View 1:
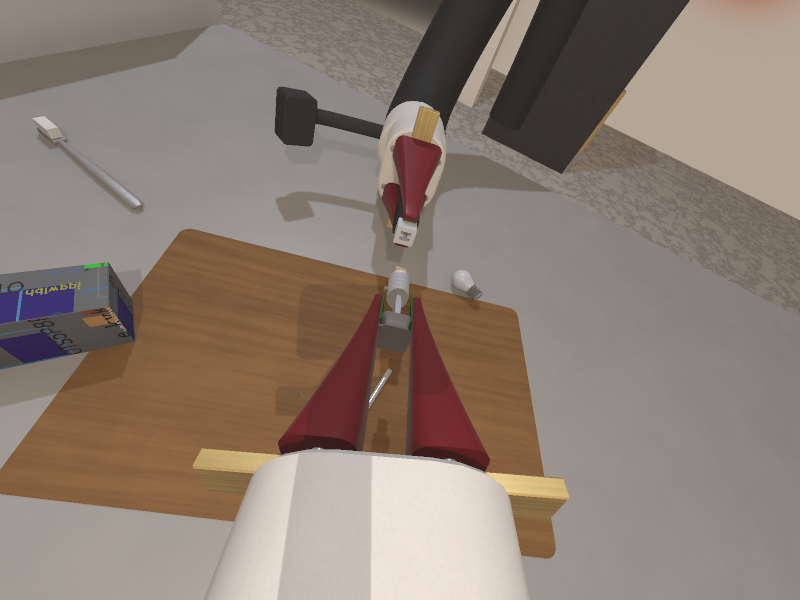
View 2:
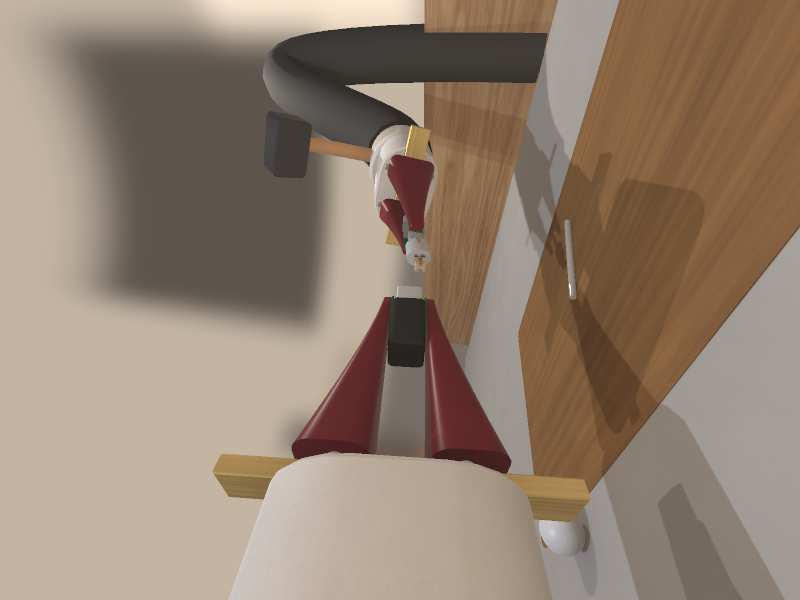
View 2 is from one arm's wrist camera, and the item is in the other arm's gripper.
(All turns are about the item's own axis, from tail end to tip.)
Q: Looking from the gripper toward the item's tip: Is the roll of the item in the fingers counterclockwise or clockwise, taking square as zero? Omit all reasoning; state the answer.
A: clockwise
